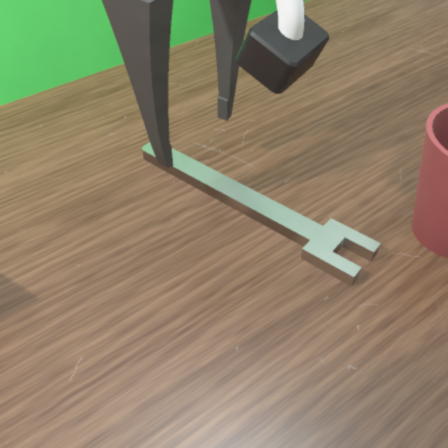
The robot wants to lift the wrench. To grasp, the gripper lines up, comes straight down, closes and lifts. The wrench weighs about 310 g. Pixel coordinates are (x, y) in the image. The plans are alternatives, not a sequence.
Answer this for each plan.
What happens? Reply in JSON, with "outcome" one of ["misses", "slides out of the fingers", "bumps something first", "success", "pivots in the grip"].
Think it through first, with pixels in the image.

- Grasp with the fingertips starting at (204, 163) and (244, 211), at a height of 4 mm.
Way in: a finger hits the wrench at (245, 205).
Answer: {"outcome": "bumps something first"}

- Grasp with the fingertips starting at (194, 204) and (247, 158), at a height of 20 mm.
Way in: clear.
Between the pads: nothing. They close 10 mm short of it.
Answer: {"outcome": "misses"}

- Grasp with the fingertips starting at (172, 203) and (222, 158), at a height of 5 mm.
Way in: clear.
The fingers overlap it by 5 mm from their tips.
Width at the pads: 16 mm
Once gripped, the pads press on it head-on.
Weight: about 310 g
Center of mass: (254, 205), 51 mm horizontally from the middle of where it's gripped
The pads can hold that.
Answer: {"outcome": "success"}

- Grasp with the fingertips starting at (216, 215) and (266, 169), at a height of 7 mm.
Way in: clear.
The fingers overlap it by 3 mm from their tips.
Width at the pads: 17 mm
Once gripped, the pads press on it head-on.
Weight: about 310 g
Center of mass: (254, 205), 15 mm horizontally from the middle of where it's gripped
The pads can hold that.
Answer: {"outcome": "success"}
